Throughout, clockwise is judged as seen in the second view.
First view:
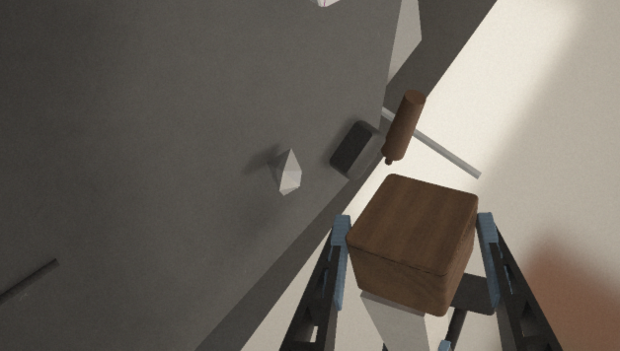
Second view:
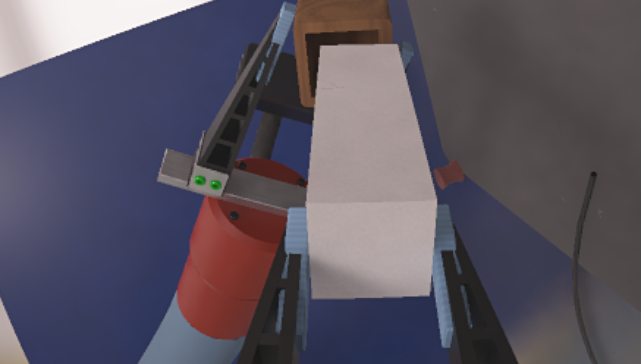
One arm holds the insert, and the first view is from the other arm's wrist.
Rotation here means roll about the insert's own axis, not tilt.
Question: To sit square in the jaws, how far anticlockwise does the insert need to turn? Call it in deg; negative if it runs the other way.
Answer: 0

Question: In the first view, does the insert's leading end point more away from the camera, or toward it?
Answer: toward
